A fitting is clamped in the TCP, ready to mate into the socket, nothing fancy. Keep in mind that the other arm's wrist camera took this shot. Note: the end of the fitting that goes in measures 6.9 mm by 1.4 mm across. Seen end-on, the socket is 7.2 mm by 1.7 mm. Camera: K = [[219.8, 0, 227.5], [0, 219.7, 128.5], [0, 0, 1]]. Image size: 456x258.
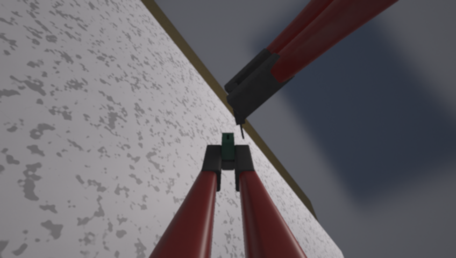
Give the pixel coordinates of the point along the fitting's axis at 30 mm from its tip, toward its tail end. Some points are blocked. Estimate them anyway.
[234, 95]

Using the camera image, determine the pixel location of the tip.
[242, 136]

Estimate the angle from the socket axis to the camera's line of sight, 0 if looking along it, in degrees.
62°

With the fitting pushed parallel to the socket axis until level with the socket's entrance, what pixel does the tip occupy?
[242, 137]

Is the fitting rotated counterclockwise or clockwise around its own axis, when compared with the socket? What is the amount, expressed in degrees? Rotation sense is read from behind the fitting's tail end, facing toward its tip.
Hard to tell from this view: somewhere between 22° clockwise and 24° counterclockwise. I'd look again from closer, or from another side.

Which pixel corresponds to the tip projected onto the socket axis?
[228, 136]

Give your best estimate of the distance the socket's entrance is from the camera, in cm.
14.9 cm

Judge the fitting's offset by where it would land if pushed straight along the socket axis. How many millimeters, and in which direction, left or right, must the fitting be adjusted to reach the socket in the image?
10.1 mm, left

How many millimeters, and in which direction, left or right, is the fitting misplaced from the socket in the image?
10.1 mm, right

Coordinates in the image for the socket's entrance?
[228, 137]

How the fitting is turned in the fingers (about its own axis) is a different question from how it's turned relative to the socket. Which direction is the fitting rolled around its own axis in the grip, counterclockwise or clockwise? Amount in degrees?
Can't tell exactly from this view: somewhere between 14° clockwise and 32° counterclockwise. A closer look or another angle would help.

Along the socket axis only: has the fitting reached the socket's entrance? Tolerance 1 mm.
Yes
